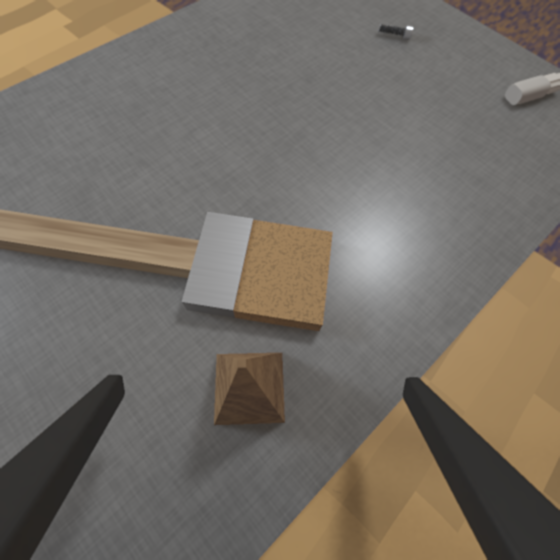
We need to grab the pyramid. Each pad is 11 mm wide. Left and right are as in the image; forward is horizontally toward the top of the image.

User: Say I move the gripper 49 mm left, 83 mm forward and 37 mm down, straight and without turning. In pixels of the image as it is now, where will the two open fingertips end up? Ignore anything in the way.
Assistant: [85, 239] and [274, 243]

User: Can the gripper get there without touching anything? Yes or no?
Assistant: No

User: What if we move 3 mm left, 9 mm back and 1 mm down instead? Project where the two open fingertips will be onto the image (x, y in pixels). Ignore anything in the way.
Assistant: [113, 408] and [398, 410]
